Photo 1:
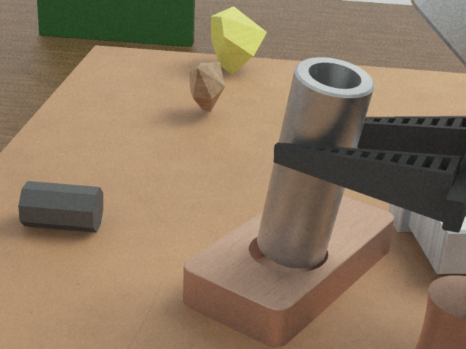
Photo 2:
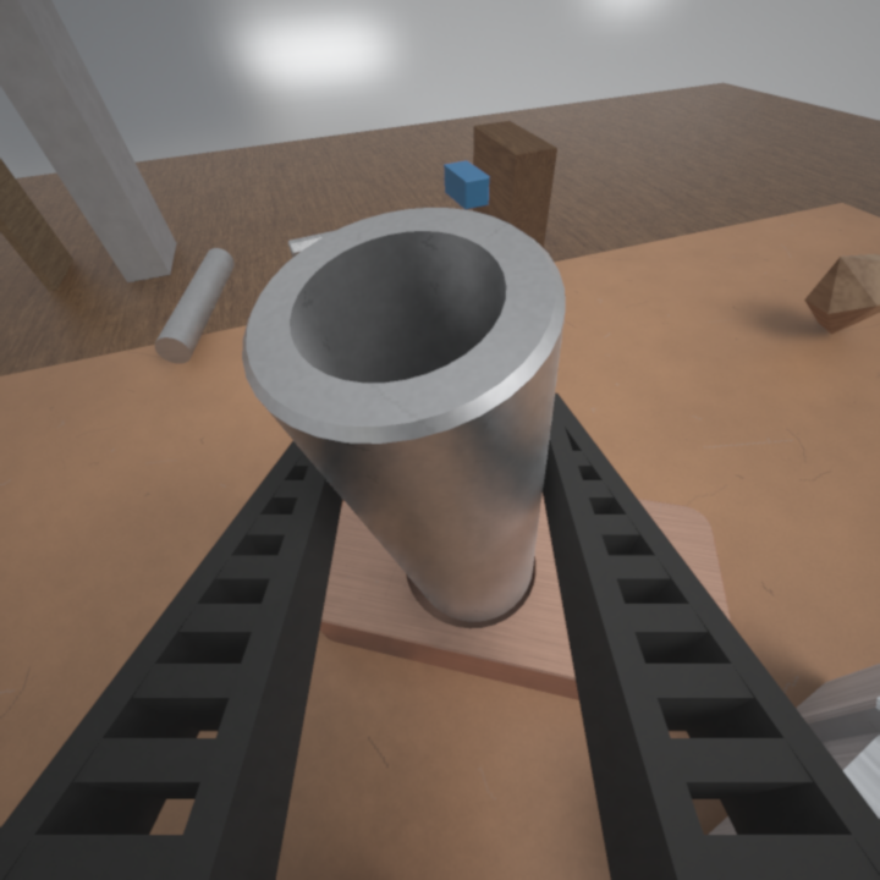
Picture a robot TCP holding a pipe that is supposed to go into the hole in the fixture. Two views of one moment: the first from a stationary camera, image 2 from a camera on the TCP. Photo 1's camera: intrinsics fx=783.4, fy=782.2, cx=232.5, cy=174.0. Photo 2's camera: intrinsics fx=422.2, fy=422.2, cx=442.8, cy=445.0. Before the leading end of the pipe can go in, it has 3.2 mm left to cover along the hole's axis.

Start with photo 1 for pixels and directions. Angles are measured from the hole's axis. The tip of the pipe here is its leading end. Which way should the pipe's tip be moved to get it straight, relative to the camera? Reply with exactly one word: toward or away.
toward
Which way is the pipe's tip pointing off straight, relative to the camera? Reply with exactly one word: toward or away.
away
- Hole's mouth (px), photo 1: (288, 250)
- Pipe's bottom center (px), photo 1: (291, 244)
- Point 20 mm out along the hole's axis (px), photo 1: (292, 212)
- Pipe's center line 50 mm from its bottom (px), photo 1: (314, 154)
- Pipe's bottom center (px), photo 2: (473, 558)
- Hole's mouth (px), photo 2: (470, 560)
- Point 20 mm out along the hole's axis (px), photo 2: (470, 524)
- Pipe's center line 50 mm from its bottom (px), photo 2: (448, 475)
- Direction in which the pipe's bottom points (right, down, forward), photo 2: [0.15, 0.52, 0.84]
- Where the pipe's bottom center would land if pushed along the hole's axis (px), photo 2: (472, 563)
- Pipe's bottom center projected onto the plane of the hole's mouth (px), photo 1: (291, 250)
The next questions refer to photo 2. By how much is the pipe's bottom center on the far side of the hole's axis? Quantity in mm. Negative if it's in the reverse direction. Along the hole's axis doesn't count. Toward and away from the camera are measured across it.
-1
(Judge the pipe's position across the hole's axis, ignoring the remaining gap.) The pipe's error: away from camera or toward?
Toward the camera.
